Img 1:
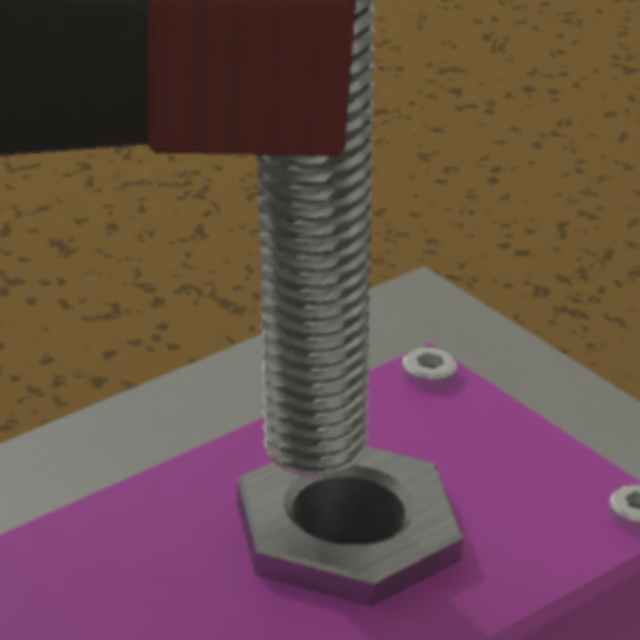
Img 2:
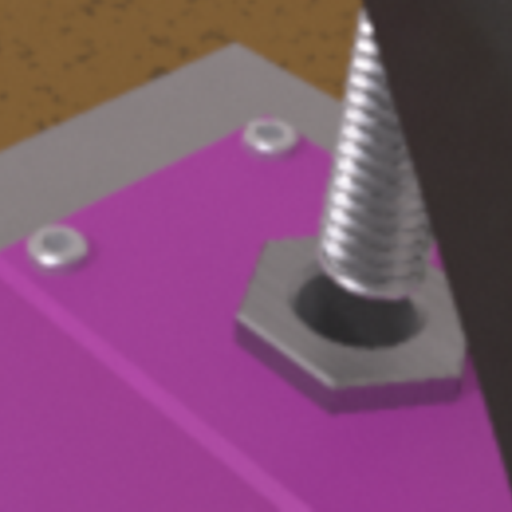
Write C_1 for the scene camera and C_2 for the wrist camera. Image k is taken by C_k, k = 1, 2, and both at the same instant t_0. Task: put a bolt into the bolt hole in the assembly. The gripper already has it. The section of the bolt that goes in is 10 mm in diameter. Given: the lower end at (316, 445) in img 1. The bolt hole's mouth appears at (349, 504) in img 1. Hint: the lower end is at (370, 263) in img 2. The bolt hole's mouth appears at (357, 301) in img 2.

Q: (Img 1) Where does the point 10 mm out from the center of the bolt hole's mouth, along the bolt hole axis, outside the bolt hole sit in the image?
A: (356, 420)
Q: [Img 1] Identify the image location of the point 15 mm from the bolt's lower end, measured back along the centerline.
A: (315, 319)
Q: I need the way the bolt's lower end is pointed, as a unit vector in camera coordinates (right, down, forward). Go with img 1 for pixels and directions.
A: [0.03, 0.70, 0.71]
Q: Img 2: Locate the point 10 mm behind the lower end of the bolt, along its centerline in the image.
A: (388, 172)
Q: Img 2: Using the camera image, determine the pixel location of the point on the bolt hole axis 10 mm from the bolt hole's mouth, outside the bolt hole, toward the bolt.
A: (363, 208)
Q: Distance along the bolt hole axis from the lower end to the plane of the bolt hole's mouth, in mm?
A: 7.0 mm
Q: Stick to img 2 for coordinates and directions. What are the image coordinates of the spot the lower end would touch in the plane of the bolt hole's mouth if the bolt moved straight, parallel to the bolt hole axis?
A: (365, 328)
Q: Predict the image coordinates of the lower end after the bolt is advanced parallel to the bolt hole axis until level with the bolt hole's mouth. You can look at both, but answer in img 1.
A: (311, 503)
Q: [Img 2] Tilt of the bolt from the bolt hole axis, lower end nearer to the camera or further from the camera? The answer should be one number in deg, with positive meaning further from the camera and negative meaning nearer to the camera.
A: 3
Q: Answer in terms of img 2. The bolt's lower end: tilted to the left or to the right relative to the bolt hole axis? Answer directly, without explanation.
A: left
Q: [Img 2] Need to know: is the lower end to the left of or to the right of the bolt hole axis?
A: right
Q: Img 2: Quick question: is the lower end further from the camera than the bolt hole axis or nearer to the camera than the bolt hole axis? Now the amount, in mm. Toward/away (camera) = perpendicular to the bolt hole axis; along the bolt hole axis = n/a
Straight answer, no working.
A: 3.6 mm nearer
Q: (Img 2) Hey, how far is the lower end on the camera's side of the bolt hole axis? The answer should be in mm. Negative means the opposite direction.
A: 3.6
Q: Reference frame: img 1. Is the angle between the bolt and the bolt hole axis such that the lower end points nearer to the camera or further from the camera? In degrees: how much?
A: 5° further
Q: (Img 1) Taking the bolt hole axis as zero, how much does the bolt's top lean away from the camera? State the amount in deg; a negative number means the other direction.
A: -5
